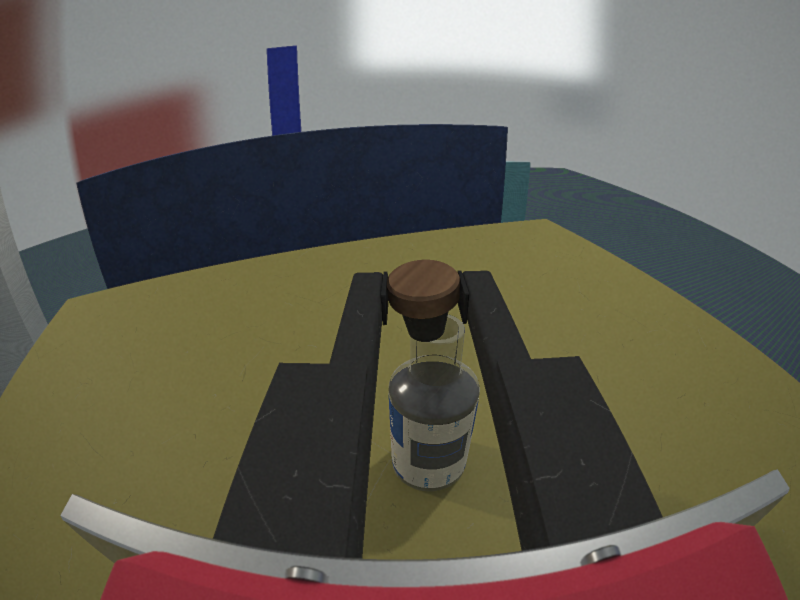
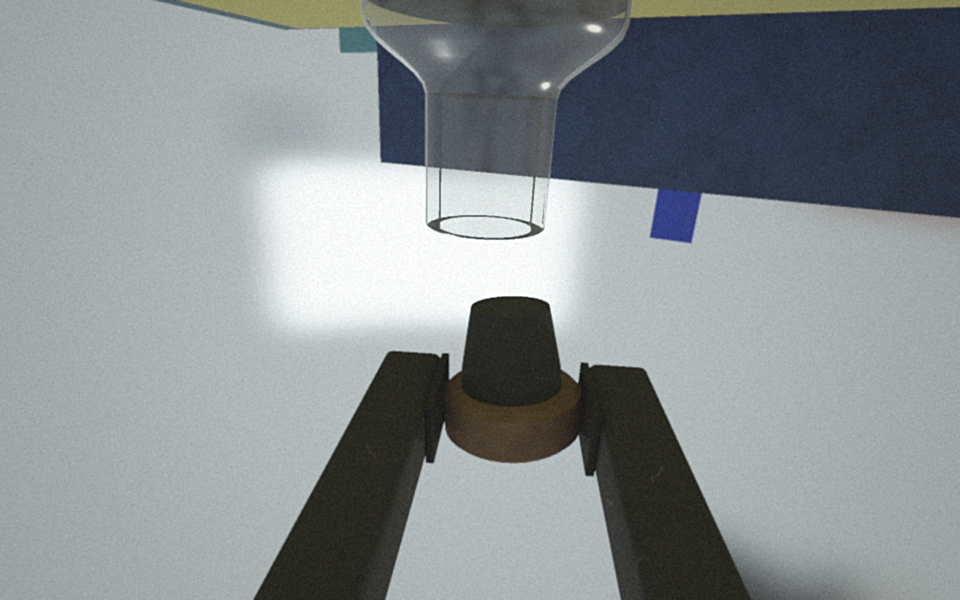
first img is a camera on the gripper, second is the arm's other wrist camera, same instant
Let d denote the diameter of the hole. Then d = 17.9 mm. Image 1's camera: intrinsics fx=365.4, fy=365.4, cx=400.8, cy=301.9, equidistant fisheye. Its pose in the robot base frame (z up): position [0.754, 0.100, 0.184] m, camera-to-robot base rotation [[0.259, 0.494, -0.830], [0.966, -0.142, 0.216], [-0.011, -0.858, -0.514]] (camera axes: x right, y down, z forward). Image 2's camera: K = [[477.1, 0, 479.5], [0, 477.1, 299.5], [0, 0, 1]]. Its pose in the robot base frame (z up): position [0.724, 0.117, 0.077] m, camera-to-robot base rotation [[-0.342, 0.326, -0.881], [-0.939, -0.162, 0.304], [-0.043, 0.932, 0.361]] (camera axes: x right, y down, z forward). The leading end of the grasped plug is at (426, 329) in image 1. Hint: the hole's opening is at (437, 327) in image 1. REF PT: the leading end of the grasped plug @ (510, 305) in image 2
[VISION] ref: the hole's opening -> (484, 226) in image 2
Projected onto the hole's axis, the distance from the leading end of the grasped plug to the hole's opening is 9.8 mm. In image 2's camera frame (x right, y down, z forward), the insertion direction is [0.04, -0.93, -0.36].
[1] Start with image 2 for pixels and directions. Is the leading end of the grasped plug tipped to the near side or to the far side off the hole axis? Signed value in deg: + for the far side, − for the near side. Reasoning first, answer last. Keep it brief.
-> Leading end at (510, 305)
20 mm back along its center line: (511, 412)
If it were straight, that would be at (502, 405)
The difference has a component of 6.6 px to the near side
At about 3.14 px/mm, that's 6.6 / 3.14 = 2.1 mm
Its rear end leans asin(2.1 / 20) = 6° that way, so its leading end points to the far side
Answer: 6

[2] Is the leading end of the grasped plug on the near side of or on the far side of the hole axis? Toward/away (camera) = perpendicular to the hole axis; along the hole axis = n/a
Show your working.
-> Image 2: leading end at (510, 305), hole at (484, 226)
Image 1: leading end at (426, 329), hole at (437, 327)
Let g be the gap along the axis, d the offset away from image 2's camera, and s the offset to the right in image 2
s ≈ 5.4 mm
In image 2 it looks 13.0 mm out along the axis: 0.98 g - 0.21 d + 0.01 s = 13.0
In image 1 it looks -1.1 mm out along the axis: 0.82 g + 0.57 d - 0.04 s = -1.1
Solving: g = 9.8 mm, d = -15.7 mm
Answer: near side

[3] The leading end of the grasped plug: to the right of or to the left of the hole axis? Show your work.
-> Leading end at (510, 305), hole at (484, 226)
Gap along the axis ≈ 9.8 mm
Pushed straight in, it lands at (514, 249)
Its miss has a component of 30.2 px right
Scale that way ≈ 5.64 px/mm
Offset = 30.2 / 5.64 = 5.4 mm
Answer: right

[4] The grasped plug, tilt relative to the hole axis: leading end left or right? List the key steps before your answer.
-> Leading end at (510, 305)
20 mm back along its center line: (511, 412)
If it were straight, that would be at (502, 405)
The difference has a component of 8.8 px right
At about 5.49 px/mm, that's 8.8 / 5.49 = 1.6 mm
Its rear end leans asin(1.6 / 20) = 5° that way, so its leading end points left
Answer: left
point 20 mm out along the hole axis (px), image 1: (439, 284)
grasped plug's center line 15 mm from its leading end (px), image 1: (424, 296)
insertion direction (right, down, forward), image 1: [0.01, 0.86, 0.51]
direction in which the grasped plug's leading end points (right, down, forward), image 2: [-0.03, -0.97, -0.26]
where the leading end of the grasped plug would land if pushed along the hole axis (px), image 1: (425, 350)

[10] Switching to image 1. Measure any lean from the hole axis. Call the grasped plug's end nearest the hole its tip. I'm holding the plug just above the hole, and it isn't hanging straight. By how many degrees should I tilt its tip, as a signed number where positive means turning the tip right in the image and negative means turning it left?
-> -4°

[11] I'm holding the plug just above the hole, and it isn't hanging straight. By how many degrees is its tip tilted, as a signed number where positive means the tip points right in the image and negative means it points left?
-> 4°
